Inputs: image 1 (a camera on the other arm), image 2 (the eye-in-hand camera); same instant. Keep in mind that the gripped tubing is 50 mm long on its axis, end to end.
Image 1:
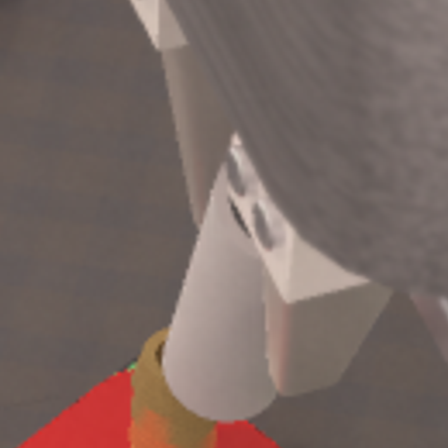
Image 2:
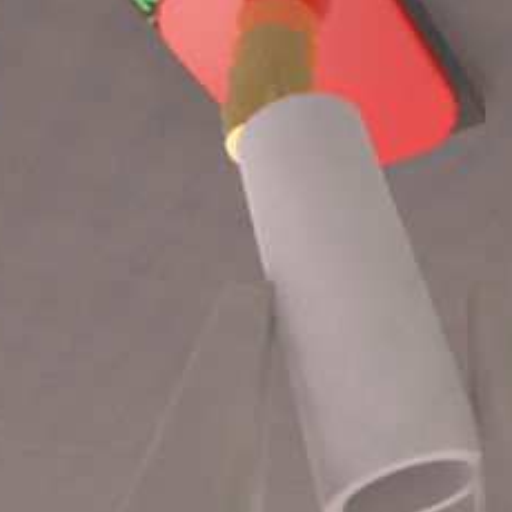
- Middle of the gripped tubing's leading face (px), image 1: [223, 365]
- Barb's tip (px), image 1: [178, 355]
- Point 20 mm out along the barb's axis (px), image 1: [185, 264]
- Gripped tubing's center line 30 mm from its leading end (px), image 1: [258, 274]
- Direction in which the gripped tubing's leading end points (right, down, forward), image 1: [-0.19, 0.31, 0.93]
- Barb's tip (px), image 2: [263, 147]
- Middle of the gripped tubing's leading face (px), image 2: [300, 138]
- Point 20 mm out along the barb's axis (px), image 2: [250, 263]
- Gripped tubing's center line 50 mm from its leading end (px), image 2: [408, 489]
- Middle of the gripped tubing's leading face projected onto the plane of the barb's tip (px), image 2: [301, 125]
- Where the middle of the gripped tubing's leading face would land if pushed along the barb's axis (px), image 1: [221, 376]
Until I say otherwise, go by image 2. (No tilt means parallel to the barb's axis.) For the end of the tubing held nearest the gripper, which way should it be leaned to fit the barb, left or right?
left
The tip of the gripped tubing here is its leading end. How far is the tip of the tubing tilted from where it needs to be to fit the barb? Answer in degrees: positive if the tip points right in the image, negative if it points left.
-16°
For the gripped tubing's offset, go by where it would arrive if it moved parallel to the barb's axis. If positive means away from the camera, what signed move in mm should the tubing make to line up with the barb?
+5.5 mm
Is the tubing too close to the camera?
Yes.
